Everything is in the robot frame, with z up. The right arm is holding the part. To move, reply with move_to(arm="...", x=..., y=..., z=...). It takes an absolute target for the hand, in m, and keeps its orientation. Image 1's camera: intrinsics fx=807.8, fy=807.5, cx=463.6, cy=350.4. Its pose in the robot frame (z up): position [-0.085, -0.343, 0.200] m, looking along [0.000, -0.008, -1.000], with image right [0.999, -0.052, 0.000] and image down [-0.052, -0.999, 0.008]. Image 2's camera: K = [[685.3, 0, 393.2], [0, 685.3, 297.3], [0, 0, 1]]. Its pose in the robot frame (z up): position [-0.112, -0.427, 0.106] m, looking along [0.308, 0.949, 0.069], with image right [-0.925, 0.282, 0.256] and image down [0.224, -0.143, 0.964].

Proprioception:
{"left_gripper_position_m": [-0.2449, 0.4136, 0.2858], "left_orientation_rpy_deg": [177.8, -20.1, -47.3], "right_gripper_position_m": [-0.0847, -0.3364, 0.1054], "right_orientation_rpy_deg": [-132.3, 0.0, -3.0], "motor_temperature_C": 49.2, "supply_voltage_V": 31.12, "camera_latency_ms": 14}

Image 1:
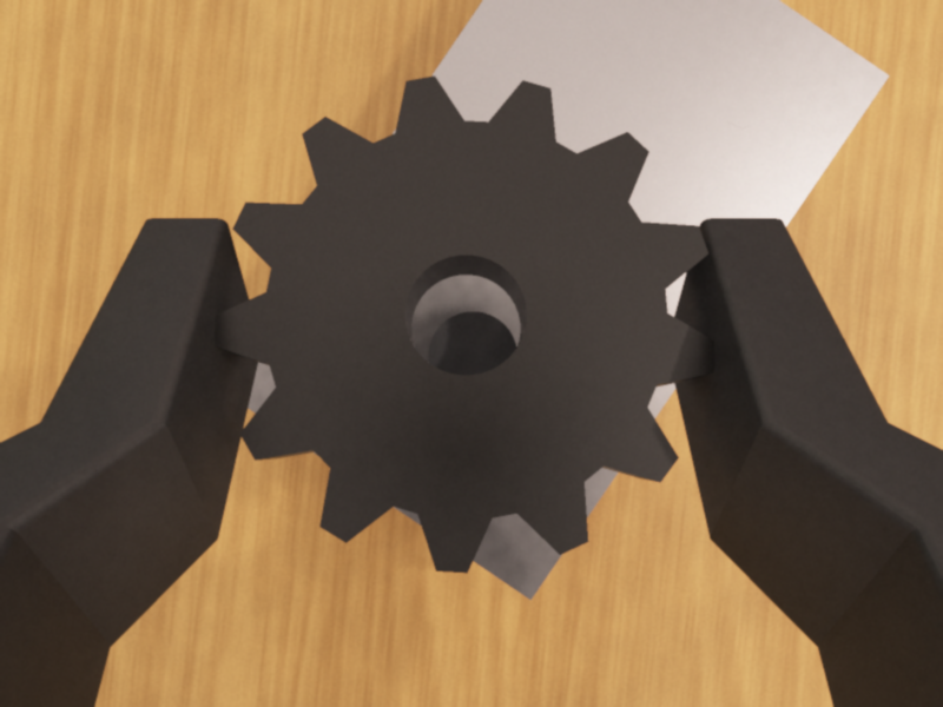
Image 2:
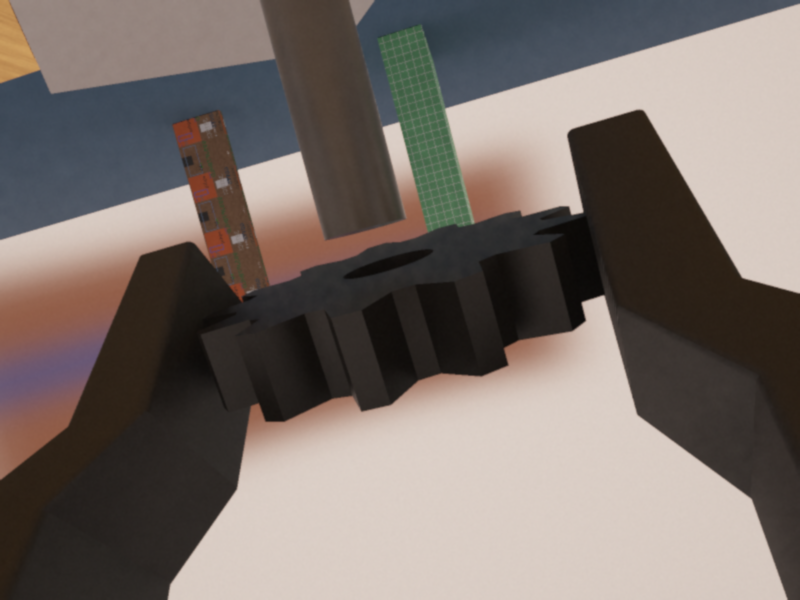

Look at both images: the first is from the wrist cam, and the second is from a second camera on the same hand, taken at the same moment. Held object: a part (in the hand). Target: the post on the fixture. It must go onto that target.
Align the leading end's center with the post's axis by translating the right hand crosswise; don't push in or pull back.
move_to(arm="right", x=-0.0840, y=-0.3397, z=0.1054)
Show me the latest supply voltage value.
31.12 V
